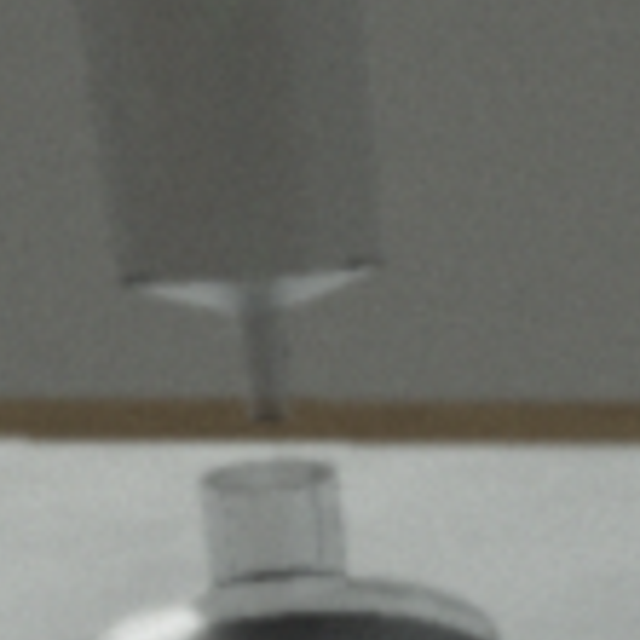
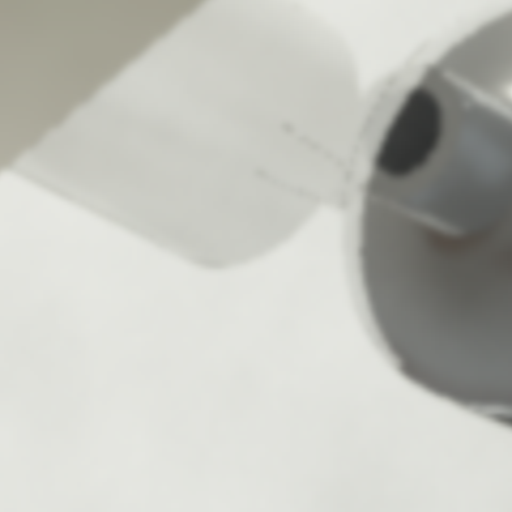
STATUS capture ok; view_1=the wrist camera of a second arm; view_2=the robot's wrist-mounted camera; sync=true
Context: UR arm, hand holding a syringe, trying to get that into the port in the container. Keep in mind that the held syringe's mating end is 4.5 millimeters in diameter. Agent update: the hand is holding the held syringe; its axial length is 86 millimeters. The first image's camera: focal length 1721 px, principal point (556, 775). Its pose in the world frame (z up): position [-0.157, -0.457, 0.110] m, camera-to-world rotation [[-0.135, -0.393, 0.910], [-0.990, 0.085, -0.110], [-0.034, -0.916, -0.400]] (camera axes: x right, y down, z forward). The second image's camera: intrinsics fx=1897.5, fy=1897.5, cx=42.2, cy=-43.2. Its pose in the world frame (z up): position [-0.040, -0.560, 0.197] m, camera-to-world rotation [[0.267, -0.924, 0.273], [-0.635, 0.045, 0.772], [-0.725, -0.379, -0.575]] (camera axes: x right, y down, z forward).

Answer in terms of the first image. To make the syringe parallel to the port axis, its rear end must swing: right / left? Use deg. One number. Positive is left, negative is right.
-1

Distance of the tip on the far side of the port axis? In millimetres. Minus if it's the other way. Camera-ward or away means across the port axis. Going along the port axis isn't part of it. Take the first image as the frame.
-7.6

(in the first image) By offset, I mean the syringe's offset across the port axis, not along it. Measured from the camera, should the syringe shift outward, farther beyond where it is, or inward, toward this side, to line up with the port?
Outward

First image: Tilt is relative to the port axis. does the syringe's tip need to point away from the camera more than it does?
yes

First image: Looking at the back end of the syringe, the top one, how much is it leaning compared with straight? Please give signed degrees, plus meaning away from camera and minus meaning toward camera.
+4°
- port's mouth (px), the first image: (268, 475)
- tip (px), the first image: (270, 417)
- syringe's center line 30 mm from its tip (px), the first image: (226, 35)
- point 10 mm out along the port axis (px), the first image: (256, 363)
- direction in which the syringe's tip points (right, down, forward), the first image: [0.06, 0.94, 0.35]
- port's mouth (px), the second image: (402, 130)
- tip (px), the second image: (343, 190)
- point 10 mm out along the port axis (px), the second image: (329, 92)
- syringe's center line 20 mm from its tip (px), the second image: (180, 96)
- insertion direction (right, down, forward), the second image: [0.73, 0.38, 0.57]
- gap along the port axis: 6.7 mm
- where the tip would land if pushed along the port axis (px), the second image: (393, 214)
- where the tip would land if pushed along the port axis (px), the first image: (278, 494)
